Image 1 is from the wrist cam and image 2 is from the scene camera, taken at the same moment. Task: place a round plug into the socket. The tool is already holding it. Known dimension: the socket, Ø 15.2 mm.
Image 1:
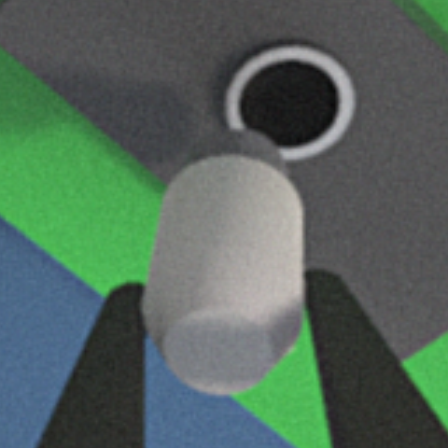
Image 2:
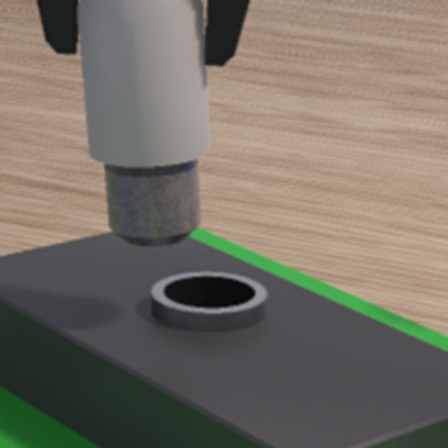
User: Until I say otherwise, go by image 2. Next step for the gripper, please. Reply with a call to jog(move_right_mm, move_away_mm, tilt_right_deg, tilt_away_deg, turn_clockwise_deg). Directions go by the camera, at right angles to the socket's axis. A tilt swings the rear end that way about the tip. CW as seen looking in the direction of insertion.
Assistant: jog(8.6, 3.4, 4, -1, 0)
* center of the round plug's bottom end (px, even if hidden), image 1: (235, 165)
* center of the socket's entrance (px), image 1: (288, 105)
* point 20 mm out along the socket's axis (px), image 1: (298, 170)
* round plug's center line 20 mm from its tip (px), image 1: (228, 240)
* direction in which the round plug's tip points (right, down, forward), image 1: [0.21, -0.51, 0.83]
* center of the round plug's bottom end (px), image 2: (156, 236)
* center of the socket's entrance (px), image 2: (209, 292)
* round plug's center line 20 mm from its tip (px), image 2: (147, 111)
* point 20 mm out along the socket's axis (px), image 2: (211, 173)
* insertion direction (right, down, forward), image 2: [-0.05, 0.90, 0.44]
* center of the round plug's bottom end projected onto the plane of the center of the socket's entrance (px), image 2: (156, 298)
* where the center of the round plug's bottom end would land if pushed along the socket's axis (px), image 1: (233, 132)
